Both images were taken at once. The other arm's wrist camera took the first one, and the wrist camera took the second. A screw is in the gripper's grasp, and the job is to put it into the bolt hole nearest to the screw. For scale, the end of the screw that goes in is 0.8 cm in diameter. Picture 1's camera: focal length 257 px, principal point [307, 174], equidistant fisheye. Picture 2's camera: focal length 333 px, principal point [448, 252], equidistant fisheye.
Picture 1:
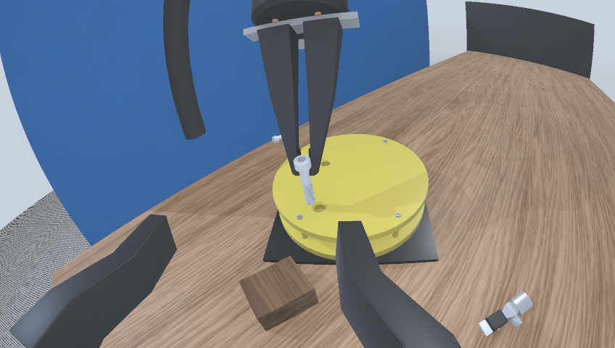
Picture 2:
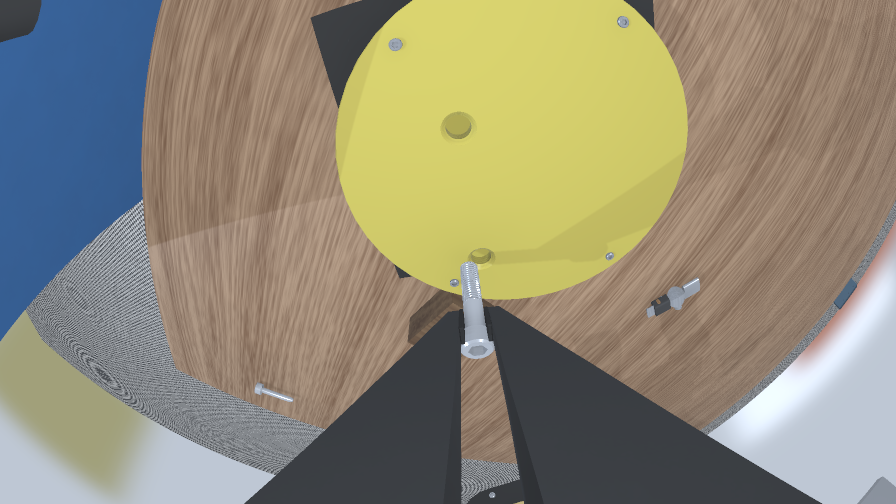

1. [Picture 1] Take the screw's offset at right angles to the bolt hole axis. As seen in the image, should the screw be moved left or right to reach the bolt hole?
Right

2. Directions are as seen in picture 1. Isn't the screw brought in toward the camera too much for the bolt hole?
No

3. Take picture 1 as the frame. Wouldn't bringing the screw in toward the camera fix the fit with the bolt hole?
Yes
